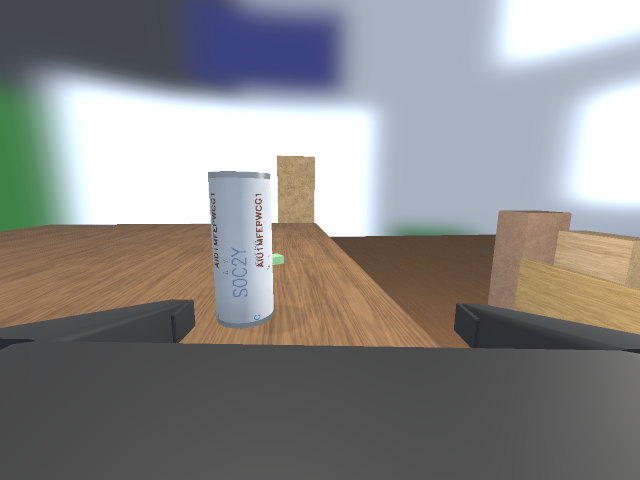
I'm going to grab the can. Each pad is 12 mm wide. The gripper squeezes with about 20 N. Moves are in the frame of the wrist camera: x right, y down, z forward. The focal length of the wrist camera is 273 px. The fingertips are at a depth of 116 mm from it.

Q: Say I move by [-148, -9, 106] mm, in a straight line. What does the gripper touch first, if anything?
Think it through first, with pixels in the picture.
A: Path of the gripper's tip: [323, 314] to [139, 267]
Height above the table: 67 mm to 57 mm
Nothing is in the way.
Answer: Nothing
